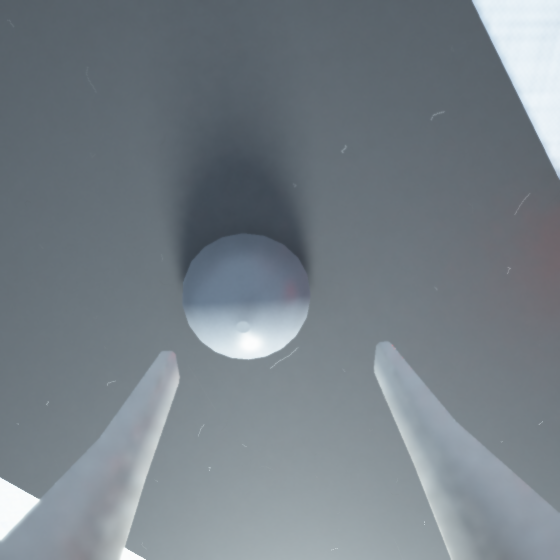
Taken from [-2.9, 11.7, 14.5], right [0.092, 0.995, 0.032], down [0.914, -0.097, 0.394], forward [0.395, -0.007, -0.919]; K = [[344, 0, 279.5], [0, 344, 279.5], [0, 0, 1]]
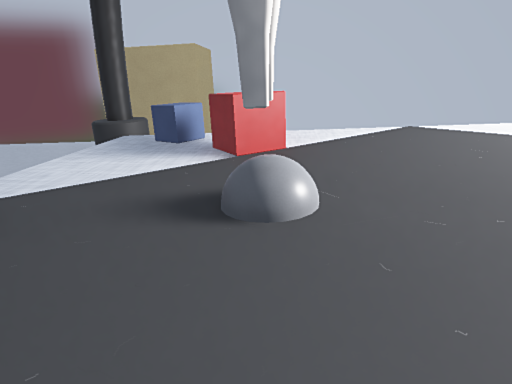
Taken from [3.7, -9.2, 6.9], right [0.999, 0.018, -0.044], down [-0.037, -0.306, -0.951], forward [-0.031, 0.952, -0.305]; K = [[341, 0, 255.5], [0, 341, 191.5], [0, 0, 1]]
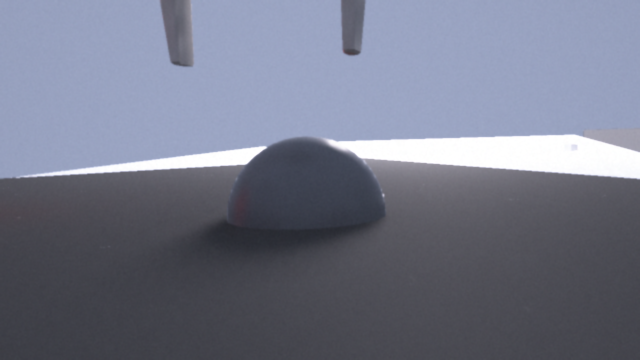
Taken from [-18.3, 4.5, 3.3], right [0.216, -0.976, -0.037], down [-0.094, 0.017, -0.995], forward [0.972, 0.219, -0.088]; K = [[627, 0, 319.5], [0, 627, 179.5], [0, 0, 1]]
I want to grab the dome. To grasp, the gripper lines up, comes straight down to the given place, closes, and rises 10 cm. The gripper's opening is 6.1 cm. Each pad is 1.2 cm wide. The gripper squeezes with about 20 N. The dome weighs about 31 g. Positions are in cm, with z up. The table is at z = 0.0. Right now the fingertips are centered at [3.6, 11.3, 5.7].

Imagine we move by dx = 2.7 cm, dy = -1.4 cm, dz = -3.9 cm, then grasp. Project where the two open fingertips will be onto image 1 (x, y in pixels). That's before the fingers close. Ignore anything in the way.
[180, 362] and [317, 357]

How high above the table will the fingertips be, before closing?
1.8 cm

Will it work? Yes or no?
No
